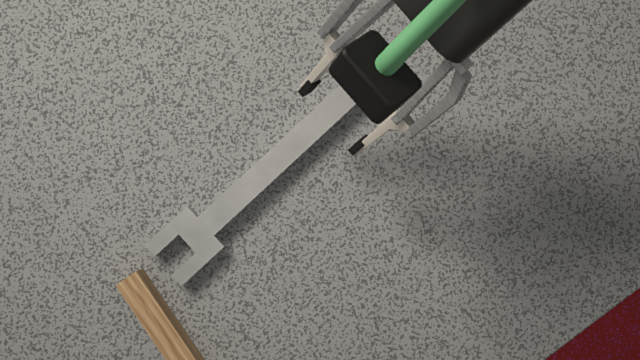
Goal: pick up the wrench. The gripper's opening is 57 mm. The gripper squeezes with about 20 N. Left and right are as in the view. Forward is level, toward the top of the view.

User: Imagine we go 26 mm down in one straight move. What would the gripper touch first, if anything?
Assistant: Nothing
